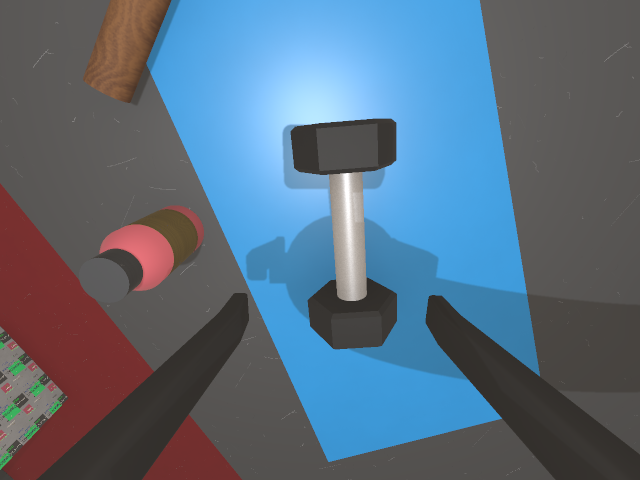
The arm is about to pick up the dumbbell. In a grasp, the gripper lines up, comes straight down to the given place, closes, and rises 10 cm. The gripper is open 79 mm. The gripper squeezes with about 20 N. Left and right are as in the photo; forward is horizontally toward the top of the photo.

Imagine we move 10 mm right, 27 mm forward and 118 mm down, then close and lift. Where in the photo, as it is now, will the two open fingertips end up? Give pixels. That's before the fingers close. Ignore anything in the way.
(291, 197) and (395, 199)

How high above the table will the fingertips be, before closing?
22 mm

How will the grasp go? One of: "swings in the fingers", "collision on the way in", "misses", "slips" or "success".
swings in the fingers

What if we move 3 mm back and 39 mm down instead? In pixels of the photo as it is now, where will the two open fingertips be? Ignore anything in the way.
(263, 276) and (404, 277)

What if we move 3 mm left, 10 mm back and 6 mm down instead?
(246, 319) and (415, 321)
